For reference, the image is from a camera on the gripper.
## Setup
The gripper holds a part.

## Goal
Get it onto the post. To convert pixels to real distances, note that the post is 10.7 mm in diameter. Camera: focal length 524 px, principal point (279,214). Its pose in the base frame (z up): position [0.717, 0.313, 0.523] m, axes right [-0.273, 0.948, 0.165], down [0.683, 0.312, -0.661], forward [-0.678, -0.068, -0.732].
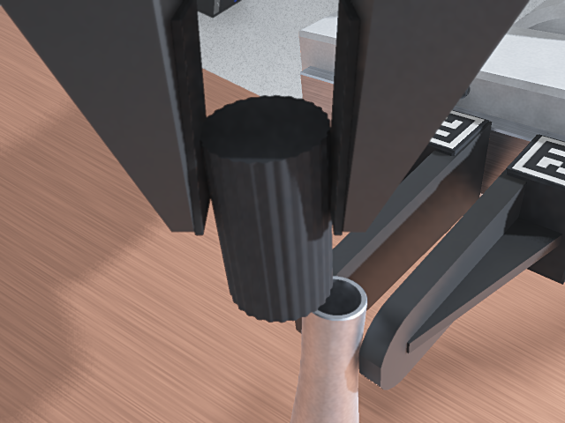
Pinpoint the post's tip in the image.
(335,296)
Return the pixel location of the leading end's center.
(280,281)
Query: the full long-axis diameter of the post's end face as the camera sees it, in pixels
65 px
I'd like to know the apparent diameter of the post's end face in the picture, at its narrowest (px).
44 px
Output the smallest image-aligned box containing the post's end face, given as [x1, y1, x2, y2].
[303, 275, 367, 319]
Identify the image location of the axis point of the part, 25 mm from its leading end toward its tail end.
(266,147)
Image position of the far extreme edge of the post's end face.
(334,275)
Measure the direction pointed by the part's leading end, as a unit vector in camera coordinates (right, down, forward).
[0.07, 0.77, 0.64]
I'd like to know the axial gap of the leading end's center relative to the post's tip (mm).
5.1 mm
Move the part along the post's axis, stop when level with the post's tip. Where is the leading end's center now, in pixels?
(280,305)
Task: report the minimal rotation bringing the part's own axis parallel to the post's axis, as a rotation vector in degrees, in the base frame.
[-3, -6, -2]
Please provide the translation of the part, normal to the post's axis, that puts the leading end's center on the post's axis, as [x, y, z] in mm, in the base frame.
[-4.4, 8.1, 1.0]
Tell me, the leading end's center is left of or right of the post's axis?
Left
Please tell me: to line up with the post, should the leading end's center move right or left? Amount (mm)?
Right, 8.9 mm
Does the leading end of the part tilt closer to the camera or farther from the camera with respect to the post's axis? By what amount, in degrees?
Farther, 6°
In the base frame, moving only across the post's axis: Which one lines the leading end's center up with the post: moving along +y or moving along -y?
+y
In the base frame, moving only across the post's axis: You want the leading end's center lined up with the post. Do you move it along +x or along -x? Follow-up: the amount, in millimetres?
-x, 4.4 mm
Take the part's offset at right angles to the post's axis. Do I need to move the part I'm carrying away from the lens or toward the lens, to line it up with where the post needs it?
I need to move it away from the lens.
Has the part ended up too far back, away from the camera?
No
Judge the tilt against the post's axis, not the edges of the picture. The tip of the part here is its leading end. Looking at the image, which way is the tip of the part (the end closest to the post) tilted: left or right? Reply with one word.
right
